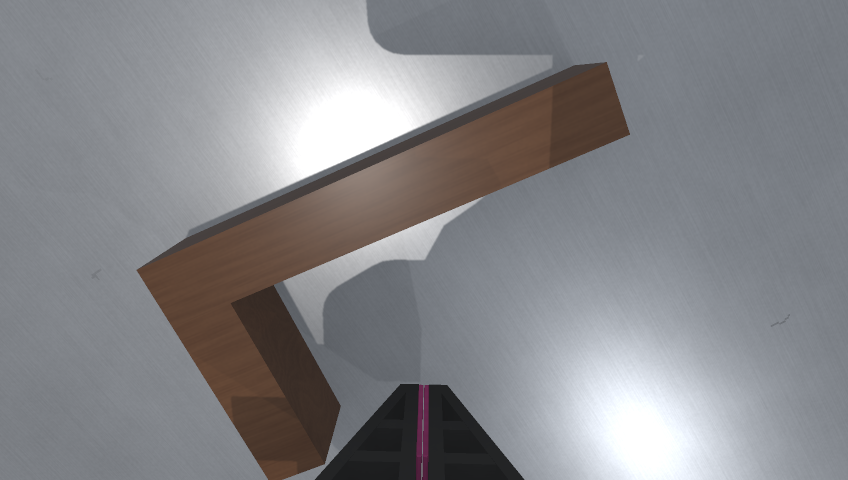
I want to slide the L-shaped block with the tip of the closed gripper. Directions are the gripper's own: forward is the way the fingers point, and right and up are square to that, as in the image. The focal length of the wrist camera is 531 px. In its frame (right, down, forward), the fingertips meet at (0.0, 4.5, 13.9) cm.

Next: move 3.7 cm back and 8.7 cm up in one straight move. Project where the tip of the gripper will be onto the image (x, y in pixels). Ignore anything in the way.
(434, 55)

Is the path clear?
Yes.
